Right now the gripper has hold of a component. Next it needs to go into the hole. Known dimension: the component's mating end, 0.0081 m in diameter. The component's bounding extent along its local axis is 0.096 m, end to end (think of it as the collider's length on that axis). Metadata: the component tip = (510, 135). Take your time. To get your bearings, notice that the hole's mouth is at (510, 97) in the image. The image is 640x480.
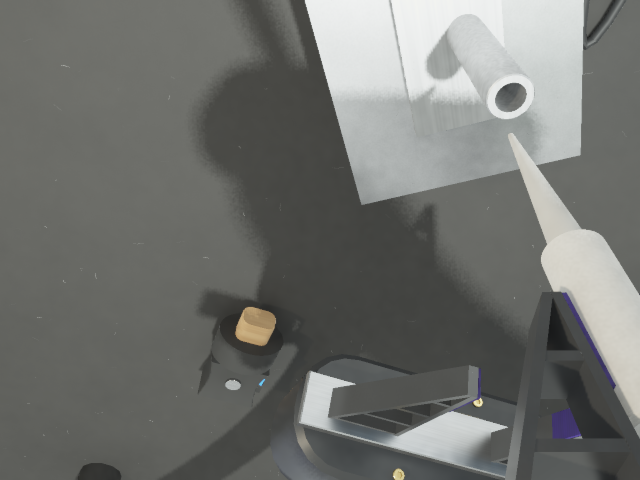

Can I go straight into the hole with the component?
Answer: Not yet. Swing the component's tail end 2 deg to the right, pivoting on its tip. Move the component 1.1 mm to the right and 7.4 mm toward the top of the picture. Then slide it straight in.
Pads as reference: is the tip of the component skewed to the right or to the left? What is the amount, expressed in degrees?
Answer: Right, 2 deg
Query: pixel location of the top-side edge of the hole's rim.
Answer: (514, 82)
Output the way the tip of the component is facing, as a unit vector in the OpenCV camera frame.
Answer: [0.04, -0.61, 0.79]
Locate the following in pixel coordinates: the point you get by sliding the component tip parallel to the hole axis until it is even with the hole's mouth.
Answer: (501, 121)
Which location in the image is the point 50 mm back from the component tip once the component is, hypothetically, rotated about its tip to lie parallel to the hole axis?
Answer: (576, 242)
